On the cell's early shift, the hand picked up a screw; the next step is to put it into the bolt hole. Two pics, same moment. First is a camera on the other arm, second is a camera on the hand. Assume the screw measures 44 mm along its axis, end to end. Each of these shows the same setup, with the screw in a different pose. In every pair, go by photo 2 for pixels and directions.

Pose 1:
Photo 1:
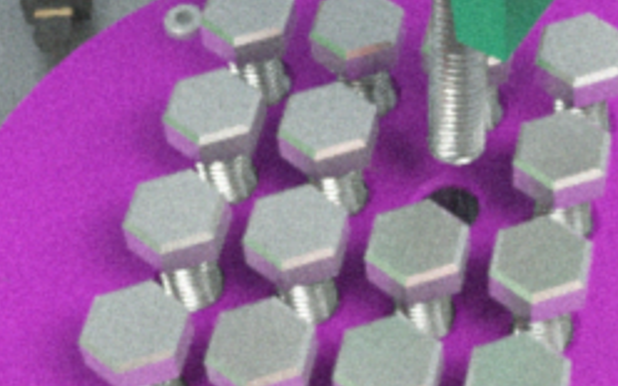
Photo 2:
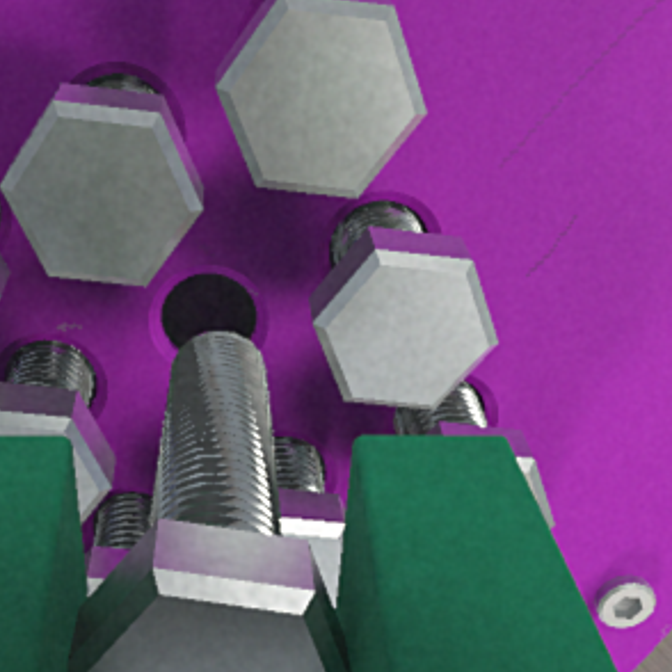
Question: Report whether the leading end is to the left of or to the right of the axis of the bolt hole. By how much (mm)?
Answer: 0.9 mm right
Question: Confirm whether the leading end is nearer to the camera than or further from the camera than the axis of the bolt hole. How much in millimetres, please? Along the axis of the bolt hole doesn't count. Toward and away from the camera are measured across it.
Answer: 1.3 mm nearer
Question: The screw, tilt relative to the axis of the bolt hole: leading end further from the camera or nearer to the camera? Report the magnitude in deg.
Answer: 7 degrees further
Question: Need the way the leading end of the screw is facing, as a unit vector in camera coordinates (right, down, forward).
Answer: [0.01, -0.47, 0.88]

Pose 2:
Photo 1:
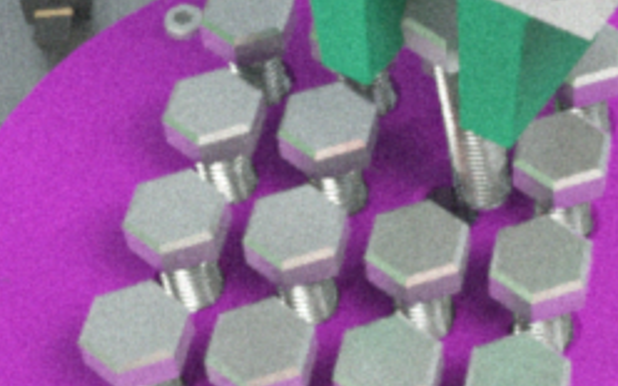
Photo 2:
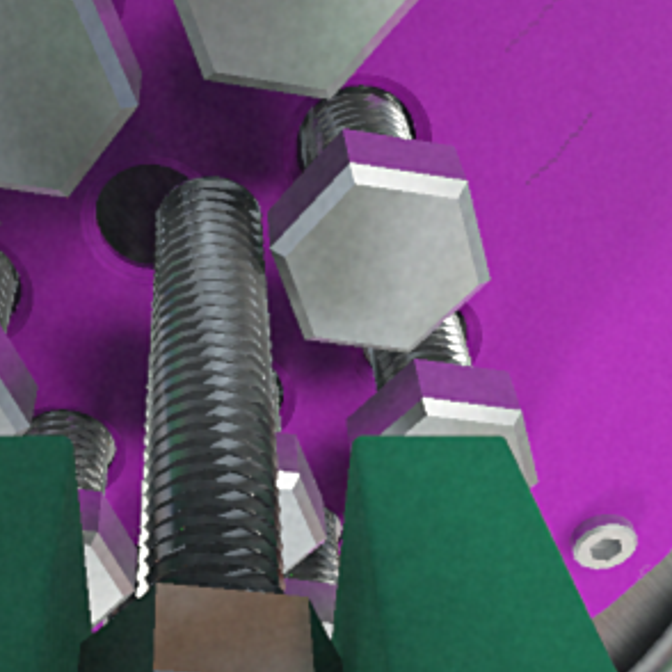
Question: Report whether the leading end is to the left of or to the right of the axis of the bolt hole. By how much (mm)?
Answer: 4.3 mm right
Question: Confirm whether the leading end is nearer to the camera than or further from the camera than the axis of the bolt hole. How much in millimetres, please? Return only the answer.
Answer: 2.8 mm nearer
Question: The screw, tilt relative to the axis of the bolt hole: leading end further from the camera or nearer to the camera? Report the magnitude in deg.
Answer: 6 degrees nearer
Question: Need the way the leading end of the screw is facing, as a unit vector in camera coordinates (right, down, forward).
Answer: [-0.01, -0.77, 0.64]

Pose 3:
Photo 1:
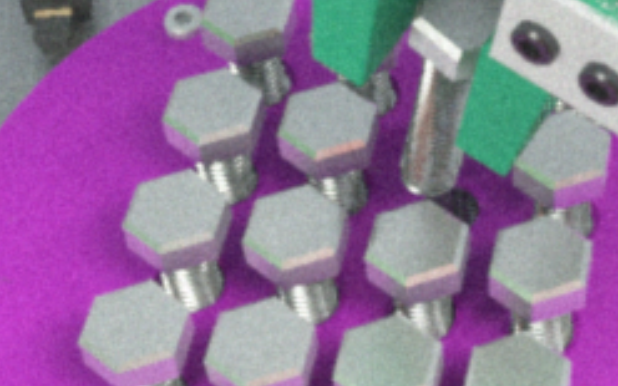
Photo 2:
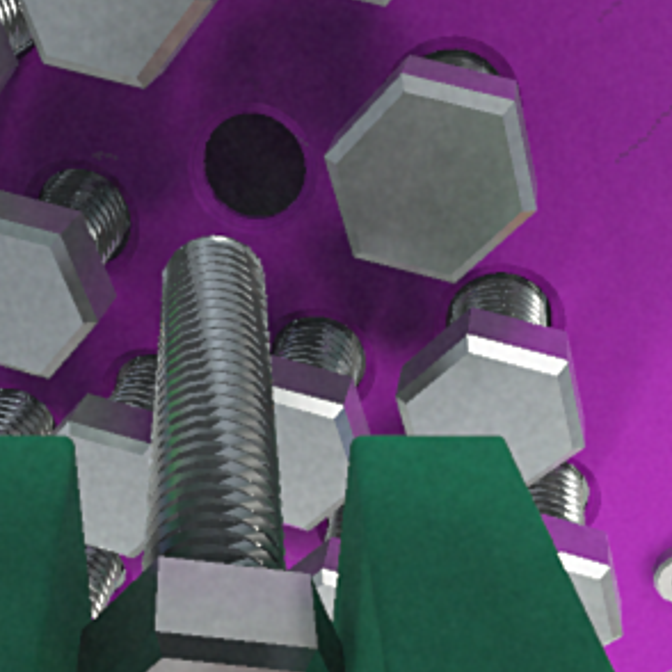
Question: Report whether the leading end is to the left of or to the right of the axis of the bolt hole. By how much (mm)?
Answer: 0.1 mm left
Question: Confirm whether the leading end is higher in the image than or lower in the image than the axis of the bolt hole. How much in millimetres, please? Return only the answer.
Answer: 4.3 mm lower
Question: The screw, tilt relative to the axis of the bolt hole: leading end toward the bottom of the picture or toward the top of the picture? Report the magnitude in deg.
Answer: 5 degrees up
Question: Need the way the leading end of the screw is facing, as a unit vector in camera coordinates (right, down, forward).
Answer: [0.00, -0.67, 0.75]

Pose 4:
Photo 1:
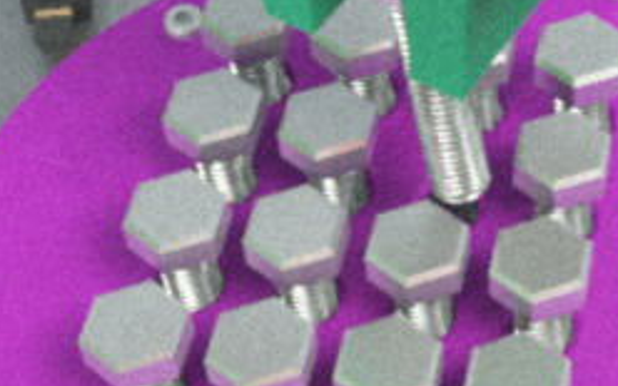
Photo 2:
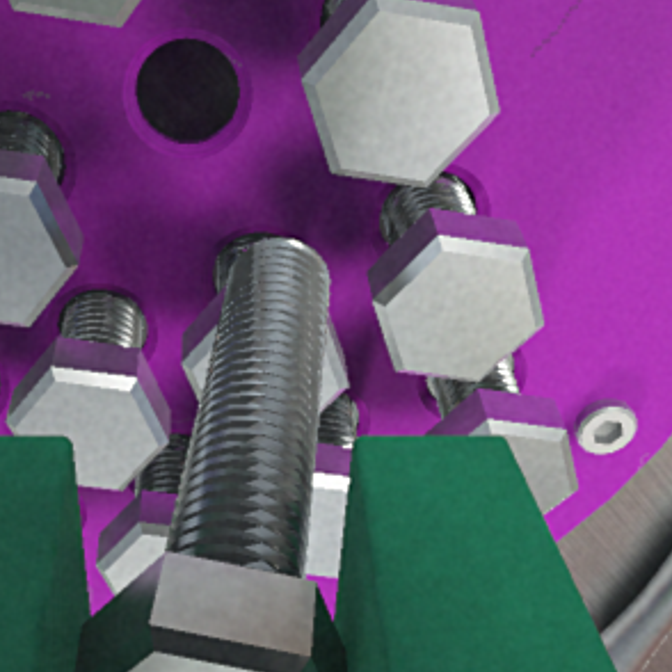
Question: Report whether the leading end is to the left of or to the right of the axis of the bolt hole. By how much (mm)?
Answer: 7.0 mm right
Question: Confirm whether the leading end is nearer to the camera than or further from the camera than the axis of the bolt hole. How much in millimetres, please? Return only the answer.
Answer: 7.6 mm further
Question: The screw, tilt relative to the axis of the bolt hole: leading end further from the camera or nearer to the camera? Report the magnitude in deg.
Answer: 0 degrees
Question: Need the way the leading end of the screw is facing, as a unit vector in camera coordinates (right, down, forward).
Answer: [0.12, -0.66, 0.74]

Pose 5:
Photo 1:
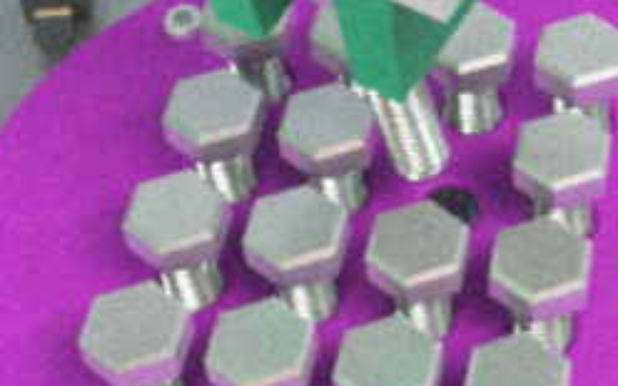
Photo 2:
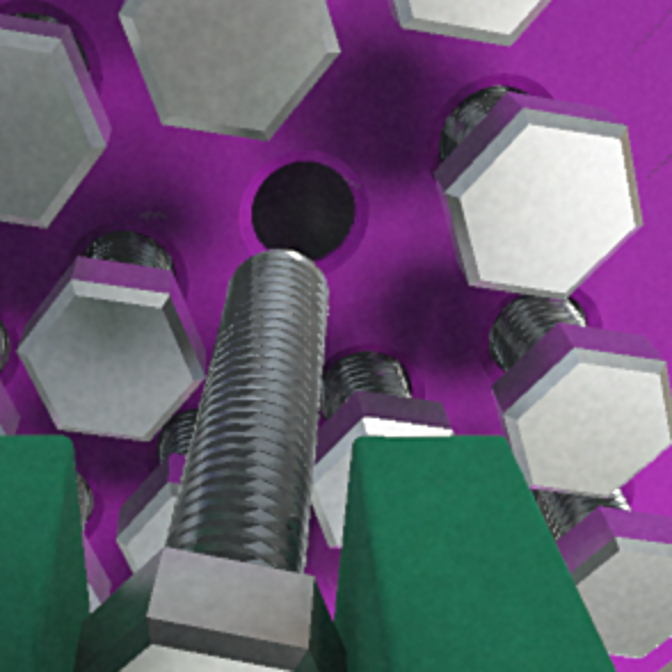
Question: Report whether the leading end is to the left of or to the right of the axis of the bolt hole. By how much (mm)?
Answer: 3.0 mm left
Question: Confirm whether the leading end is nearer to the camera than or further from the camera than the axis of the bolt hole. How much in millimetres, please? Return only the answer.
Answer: 1.6 mm further
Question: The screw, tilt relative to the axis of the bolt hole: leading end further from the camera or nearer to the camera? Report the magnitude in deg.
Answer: 4 degrees nearer
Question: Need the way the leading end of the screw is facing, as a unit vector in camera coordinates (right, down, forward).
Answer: [0.12, -0.64, 0.76]
